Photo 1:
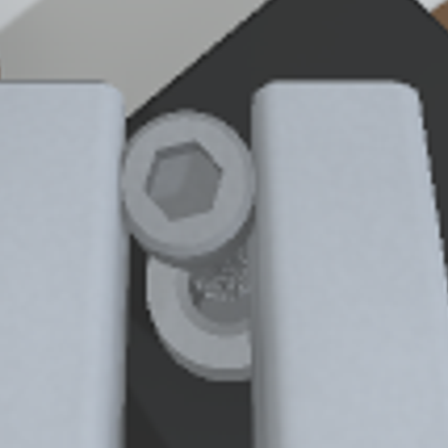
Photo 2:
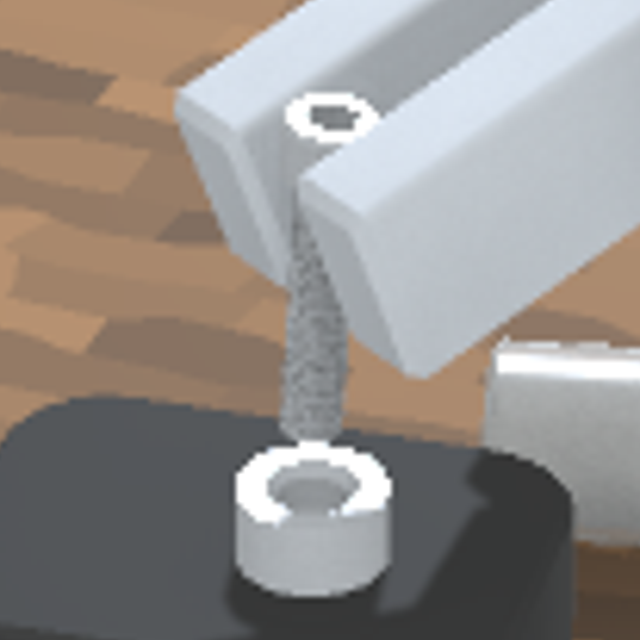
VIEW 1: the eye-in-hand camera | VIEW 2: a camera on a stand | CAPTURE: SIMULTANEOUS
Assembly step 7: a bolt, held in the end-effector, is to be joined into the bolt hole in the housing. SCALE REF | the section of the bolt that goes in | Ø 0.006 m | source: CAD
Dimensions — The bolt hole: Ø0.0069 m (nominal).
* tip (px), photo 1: (224, 266)
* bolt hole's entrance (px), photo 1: (225, 281)
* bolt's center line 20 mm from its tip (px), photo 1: (202, 221)
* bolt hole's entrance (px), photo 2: (311, 486)
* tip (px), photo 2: (311, 426)
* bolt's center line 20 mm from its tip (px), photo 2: (323, 245)
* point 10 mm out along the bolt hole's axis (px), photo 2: (310, 396)
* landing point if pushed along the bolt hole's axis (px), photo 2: (311, 486)
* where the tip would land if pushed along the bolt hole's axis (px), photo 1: (225, 281)
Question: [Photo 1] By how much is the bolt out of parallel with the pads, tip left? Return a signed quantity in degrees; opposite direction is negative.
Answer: -6
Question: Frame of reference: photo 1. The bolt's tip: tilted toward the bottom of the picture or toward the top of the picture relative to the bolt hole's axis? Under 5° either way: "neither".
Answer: neither
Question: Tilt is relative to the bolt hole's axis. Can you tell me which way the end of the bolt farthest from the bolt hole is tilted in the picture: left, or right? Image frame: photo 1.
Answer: Left
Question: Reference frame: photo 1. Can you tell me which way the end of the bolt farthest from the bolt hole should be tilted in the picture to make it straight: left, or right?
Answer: Right
